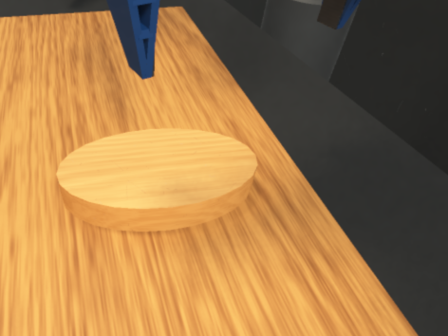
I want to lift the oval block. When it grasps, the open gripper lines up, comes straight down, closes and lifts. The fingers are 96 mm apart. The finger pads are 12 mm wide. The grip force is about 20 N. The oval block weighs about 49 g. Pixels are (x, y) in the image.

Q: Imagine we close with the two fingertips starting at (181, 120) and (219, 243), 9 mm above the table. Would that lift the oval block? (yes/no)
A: yes
